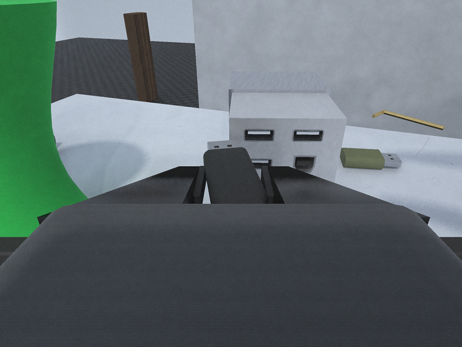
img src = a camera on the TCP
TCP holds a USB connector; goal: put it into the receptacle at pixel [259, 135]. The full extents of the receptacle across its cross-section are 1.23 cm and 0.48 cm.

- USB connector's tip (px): (221, 145)
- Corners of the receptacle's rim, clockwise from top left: (245, 130), (273, 130), (272, 140), (244, 140)
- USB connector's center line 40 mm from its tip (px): (238, 199)
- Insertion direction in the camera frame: [0.03, -0.53, 0.85]
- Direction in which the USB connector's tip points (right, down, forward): [-0.17, -0.51, 0.84]
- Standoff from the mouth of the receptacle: 4.5 mm
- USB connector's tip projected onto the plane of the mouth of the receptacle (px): (221, 140)
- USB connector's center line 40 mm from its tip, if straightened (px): (213, 201)
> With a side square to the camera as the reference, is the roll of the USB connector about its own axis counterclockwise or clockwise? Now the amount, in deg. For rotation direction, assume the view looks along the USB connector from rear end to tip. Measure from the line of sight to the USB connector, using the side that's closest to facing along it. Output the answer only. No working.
Clockwise, 15 degrees
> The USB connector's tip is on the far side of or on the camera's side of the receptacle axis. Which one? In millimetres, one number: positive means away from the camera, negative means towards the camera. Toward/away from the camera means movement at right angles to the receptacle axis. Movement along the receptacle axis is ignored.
3.0
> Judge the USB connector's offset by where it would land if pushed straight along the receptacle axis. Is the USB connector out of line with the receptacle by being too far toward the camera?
No
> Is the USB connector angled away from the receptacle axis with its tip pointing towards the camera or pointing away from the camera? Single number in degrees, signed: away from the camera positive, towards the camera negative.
0
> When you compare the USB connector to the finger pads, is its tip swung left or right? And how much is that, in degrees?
Left, 10 degrees
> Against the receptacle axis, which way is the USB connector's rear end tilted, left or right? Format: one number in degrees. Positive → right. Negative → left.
12
